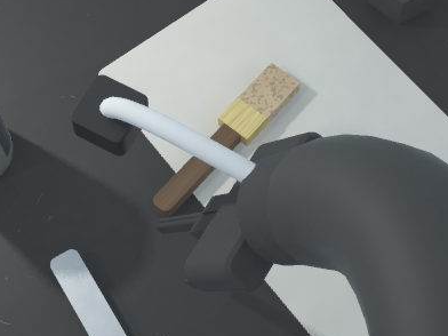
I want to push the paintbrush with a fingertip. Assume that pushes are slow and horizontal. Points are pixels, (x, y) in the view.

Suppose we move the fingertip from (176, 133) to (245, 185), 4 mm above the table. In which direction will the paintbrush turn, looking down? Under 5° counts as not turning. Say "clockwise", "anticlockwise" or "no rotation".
anticlockwise
